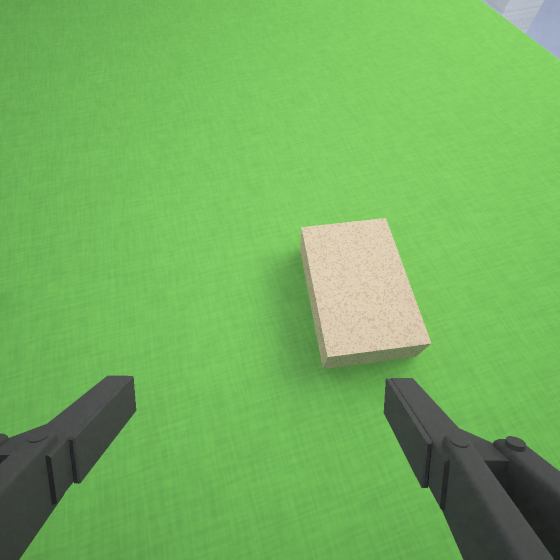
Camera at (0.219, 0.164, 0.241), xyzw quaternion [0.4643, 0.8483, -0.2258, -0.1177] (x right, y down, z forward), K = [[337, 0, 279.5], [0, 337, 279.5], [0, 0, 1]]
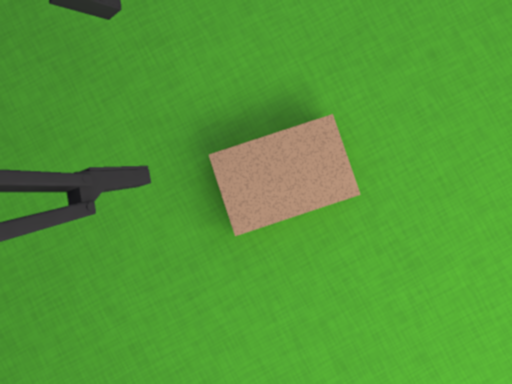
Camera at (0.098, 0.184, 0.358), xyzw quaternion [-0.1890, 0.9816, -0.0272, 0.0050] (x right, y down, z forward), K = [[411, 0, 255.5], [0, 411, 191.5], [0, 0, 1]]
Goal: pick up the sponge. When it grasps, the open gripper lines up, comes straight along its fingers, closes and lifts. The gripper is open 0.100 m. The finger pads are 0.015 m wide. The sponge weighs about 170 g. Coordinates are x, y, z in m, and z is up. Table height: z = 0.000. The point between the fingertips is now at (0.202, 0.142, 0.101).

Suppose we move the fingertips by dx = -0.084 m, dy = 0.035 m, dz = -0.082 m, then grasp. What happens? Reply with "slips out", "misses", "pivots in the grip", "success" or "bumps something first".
success

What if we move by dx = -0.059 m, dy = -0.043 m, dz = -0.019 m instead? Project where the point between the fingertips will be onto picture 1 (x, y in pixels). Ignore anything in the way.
(257, 264)

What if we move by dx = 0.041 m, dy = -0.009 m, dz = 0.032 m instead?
(140, 484)

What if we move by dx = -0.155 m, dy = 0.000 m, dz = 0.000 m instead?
(407, 165)

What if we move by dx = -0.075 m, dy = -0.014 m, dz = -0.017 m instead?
(317, 267)

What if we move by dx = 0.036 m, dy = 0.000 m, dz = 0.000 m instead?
(203, 481)

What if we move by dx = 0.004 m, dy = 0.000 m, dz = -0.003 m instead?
(253, 404)

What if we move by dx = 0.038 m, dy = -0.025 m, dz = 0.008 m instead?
(138, 444)

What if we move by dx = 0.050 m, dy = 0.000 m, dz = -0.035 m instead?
(198, 511)
